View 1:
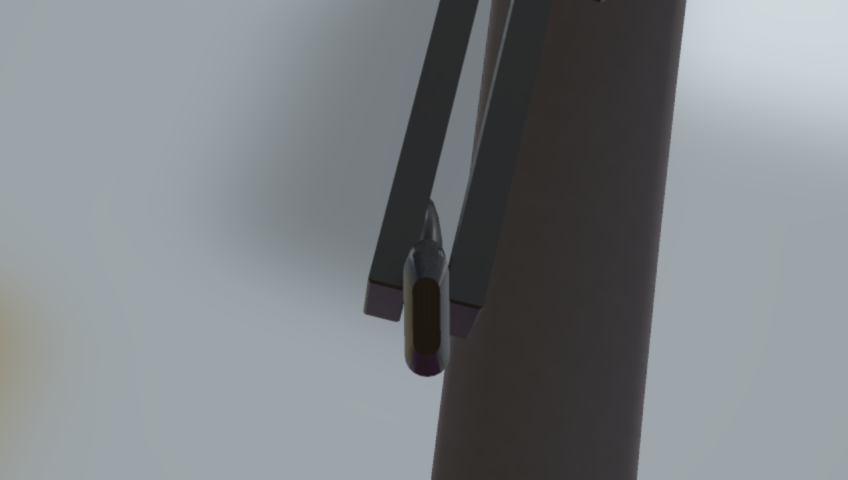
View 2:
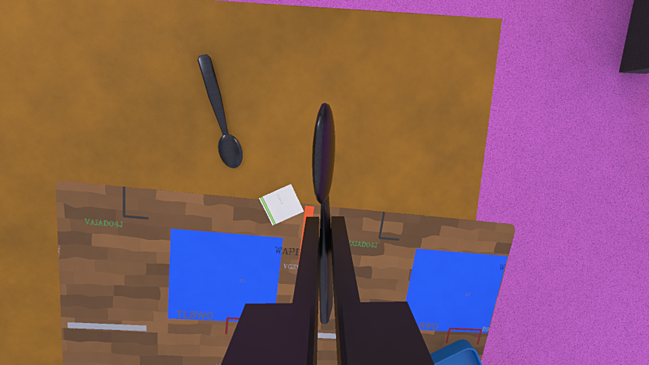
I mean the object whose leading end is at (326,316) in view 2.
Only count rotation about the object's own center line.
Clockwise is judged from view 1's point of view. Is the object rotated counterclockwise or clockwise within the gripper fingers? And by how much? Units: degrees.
15 degrees counterclockwise
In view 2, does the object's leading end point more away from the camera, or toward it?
Away
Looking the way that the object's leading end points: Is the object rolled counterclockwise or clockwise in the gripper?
Clockwise
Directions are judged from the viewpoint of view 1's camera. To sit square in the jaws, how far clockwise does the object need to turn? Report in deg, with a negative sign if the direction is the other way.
15
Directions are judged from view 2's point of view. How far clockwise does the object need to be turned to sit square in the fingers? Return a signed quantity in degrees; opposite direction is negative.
-15
